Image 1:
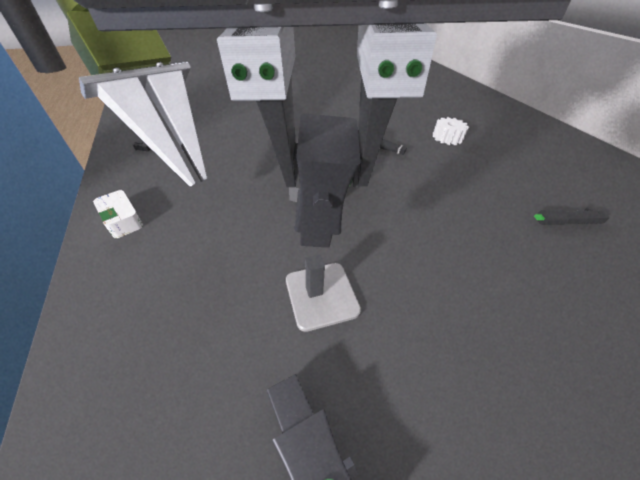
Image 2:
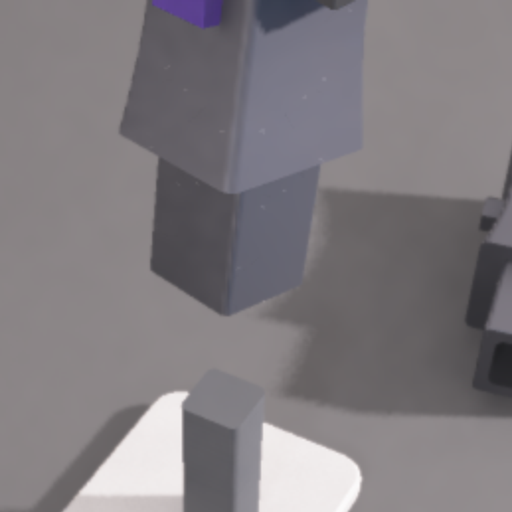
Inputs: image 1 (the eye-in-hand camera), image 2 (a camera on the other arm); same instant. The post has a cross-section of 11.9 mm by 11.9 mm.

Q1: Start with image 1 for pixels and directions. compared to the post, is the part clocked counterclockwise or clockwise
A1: clockwise
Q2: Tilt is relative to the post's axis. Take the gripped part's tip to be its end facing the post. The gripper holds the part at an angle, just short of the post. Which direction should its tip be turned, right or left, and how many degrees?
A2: Right, 4 degrees
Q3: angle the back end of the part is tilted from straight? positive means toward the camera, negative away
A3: +11°
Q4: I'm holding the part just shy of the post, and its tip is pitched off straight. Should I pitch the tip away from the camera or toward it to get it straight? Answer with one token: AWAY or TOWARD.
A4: TOWARD
